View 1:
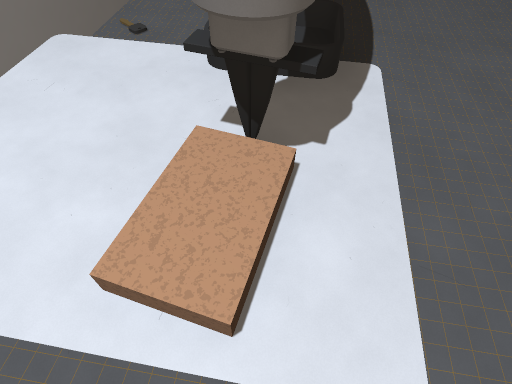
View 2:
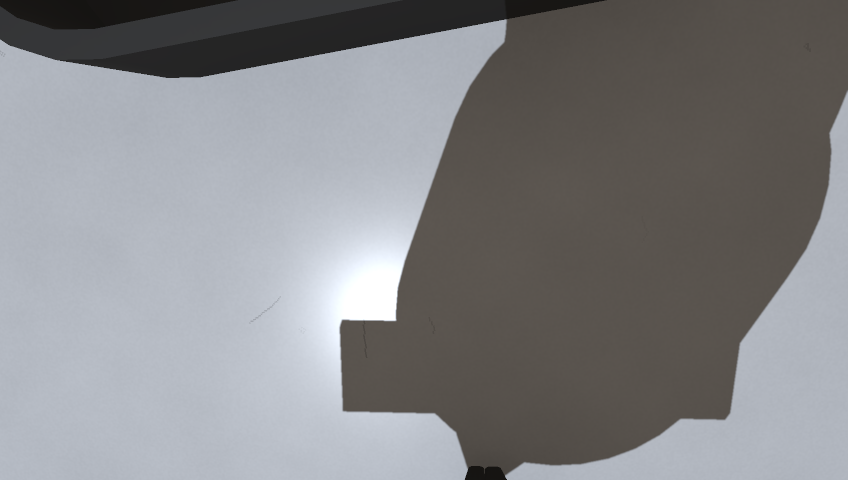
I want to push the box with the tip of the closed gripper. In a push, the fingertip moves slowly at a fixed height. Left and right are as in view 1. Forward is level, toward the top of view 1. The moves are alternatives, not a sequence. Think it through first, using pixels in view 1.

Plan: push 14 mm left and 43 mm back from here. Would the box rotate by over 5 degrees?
Center of mass: (211, 210)
Path: (252, 136) to (232, 174)
Looking along the push, its line passes 1 mm right of the center of mass.
That leaves almost no lever to turn it.
Answer: No.

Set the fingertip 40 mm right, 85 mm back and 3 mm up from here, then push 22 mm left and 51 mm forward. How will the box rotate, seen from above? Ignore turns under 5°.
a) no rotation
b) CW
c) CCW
Center of mass: (211, 210)
Path: (312, 219) to (274, 163)
Looking along the push, its line passes 58 mm right of the center of mass.
Pushing on the right turns it counterclockwise.
Answer: c

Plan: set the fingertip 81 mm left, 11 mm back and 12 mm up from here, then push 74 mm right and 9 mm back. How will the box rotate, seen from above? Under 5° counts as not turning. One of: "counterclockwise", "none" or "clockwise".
Center of mass: (211, 210)
Path: (146, 132) to (241, 141)
Looking along the push, its line passes 62 mm left of the center of mass.
Pushing on the left turns it clockwise.
Answer: clockwise

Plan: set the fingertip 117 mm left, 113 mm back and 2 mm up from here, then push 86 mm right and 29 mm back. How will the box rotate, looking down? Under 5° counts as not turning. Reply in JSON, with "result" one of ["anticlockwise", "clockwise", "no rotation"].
Center of mass: (211, 210)
Path: (52, 257) to (191, 307)
Looking along the push, its line passes 60 mm right of the center of mass.
Pushing on the right turns it counterclockwise.
Answer: {"result": "anticlockwise"}

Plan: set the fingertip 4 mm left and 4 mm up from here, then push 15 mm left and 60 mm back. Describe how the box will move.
Center of mass: (211, 210)
Path: (246, 132) to (223, 189)
Looking along the push, its line passes 2 mm left of the center of mass.
That leaves almost no lever to turn it.
Answer: It slides along with almost no turn.

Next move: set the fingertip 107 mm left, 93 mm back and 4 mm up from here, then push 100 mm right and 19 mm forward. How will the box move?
Center of mass: (211, 210)
Path: (80, 227) to (241, 204)
Looking along the push, its line passes 3 mm left of the center of mass.
That leaves almost no lever to turn it.
Answer: It slides along with almost no turn.
